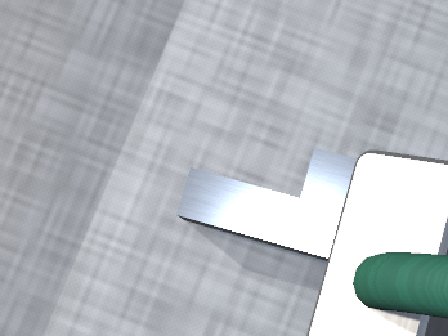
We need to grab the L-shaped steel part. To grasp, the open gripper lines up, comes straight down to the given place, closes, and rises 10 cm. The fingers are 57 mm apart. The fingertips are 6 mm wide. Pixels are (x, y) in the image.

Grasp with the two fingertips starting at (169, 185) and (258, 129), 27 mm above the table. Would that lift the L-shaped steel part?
No
